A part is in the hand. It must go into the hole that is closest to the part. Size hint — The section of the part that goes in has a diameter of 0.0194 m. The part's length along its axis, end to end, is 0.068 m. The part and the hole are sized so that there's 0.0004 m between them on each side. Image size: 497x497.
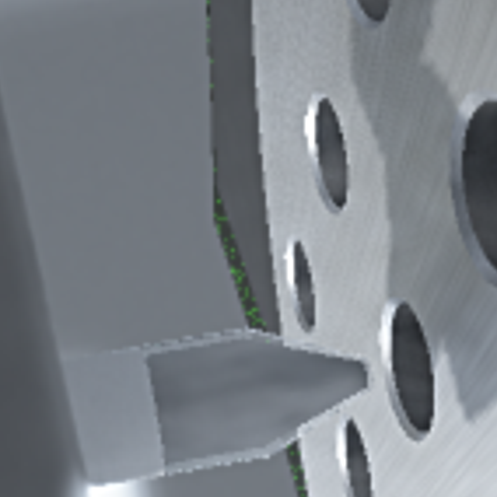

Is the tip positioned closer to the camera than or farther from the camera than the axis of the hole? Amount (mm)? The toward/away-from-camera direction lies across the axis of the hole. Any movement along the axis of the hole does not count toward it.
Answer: Closer, 0.2 mm
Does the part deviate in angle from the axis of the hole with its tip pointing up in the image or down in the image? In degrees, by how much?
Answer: 0°
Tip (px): [368, 373]
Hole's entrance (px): [405, 369]
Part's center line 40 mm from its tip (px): [110, 418]
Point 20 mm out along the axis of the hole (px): [282, 389]
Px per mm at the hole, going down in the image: 6.5
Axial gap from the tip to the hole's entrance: 6.3 mm
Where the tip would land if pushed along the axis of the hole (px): [406, 368]
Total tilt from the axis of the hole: 0°
